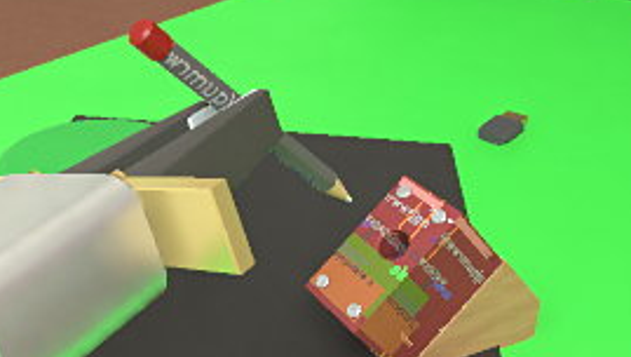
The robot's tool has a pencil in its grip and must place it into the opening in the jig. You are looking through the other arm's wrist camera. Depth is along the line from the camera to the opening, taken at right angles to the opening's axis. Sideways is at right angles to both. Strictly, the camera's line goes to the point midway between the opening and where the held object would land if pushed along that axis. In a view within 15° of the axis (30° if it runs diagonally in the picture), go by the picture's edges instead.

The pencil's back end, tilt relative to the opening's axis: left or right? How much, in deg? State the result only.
Left, 5 deg

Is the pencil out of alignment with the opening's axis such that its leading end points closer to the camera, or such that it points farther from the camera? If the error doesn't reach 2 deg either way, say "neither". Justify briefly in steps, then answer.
Leading end at (350, 200)
50 mm back along its center line: (259, 127)
If it were straight, that would be at (268, 114)
The difference has a component of 2.7 px closer to the camera
At about 2.13 px/mm, that's 2.7 / 2.13 = 1.3 mm
Its back end leans asin(1.3 / 50) = 1° that way, so its leading end points farther from the camera
=> neither

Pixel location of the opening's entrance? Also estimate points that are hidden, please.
(392, 243)

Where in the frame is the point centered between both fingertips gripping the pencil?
(250, 112)

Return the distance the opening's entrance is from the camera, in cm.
34.5 cm

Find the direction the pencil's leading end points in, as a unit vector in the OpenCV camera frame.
[0.67, 0.52, 0.52]

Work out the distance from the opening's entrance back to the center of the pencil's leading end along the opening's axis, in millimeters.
28.7 mm

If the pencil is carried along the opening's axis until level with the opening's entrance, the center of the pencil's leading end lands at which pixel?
(392, 244)

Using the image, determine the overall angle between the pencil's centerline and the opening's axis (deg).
5 deg
